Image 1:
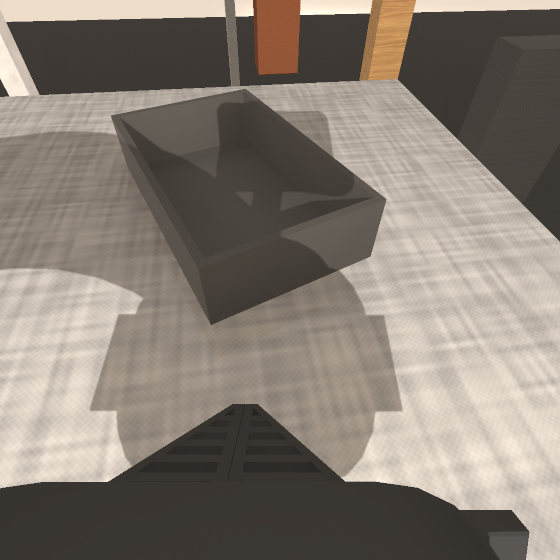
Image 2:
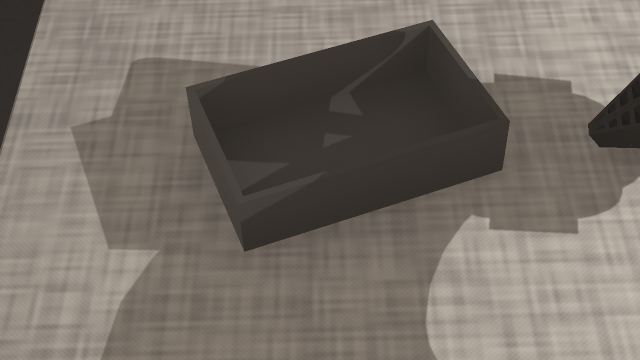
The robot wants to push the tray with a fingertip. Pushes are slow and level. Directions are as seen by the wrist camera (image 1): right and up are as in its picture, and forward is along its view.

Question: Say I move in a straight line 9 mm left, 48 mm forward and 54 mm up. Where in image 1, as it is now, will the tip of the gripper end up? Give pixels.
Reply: [236, 266]

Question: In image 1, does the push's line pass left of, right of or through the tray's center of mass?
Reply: Through it

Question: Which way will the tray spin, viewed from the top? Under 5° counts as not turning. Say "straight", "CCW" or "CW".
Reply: straight
